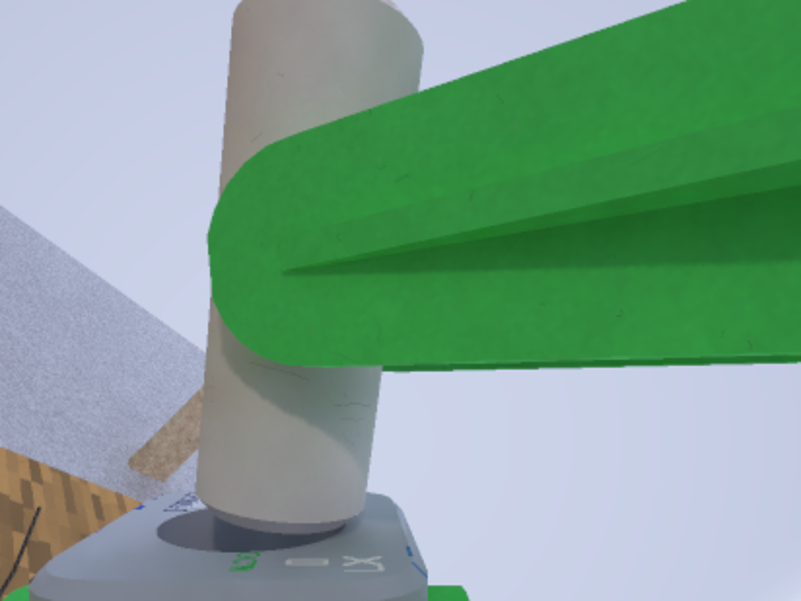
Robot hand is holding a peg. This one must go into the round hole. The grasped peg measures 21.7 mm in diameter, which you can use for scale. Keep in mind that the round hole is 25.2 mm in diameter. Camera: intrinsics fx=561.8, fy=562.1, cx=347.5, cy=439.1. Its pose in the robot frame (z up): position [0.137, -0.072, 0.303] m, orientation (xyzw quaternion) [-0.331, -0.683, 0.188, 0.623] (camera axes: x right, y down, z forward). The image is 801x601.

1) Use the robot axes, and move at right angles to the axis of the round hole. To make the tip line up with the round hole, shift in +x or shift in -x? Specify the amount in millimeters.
3 mm -x
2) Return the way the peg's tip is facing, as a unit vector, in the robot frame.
[0.06, 0.64, -0.77]
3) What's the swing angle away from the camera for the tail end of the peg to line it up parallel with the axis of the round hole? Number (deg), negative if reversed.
4
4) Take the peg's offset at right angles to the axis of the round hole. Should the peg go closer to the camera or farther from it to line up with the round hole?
Farther
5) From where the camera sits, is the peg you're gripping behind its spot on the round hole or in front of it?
In front
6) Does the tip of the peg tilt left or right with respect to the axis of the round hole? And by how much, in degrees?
6 deg left
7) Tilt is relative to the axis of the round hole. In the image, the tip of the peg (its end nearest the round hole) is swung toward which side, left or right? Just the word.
left
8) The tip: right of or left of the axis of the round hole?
Right
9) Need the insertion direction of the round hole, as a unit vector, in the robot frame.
[0.11, 0.72, -0.68]
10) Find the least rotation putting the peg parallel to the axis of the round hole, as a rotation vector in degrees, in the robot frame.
[7, -3, -2]
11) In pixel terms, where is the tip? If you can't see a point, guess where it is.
(280, 510)
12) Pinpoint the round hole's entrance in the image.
(253, 523)
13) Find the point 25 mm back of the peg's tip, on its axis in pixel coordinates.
(300, 315)
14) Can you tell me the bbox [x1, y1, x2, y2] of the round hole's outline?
[156, 503, 345, 551]
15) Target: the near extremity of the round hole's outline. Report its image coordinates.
(251, 551)
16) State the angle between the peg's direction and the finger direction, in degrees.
78
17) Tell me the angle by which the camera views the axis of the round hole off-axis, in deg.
76
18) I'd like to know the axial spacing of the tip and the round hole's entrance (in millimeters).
3
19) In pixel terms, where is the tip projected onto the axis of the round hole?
(253, 505)
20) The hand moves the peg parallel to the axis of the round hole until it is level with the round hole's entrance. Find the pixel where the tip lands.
(280, 529)
